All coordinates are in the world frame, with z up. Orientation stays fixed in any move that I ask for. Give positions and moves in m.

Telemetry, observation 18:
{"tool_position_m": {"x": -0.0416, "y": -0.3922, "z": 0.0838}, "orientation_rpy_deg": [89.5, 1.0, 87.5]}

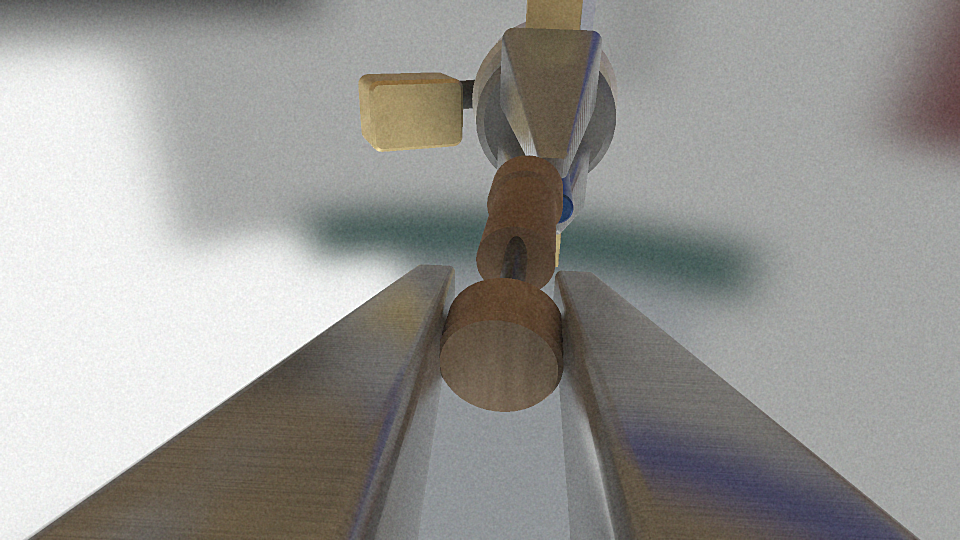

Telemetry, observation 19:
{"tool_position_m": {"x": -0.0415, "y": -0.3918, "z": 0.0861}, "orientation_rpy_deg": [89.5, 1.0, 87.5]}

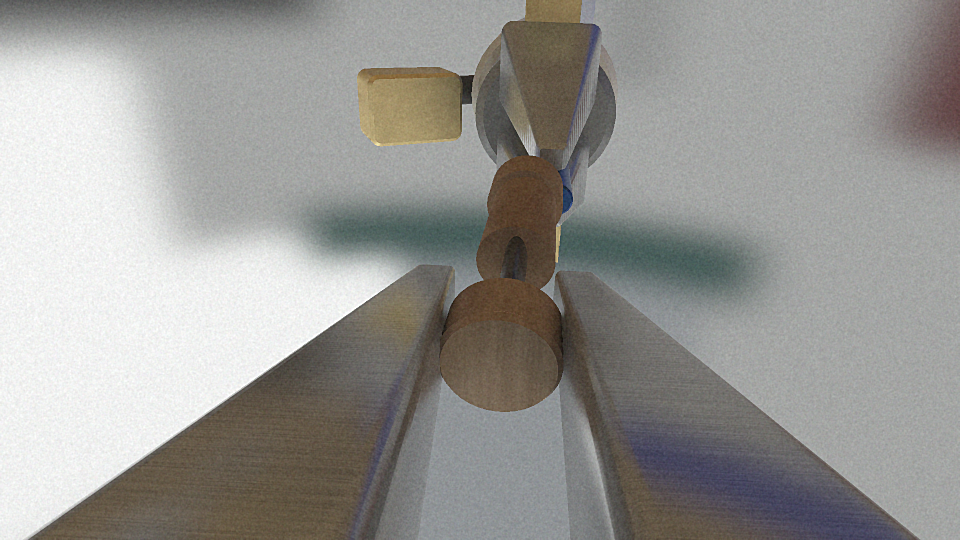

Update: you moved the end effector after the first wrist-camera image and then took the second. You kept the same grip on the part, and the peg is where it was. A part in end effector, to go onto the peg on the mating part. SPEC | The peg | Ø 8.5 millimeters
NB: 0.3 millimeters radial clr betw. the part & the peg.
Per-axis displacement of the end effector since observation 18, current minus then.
{"x": 0.0001, "y": 0.0004, "z": 0.0023}
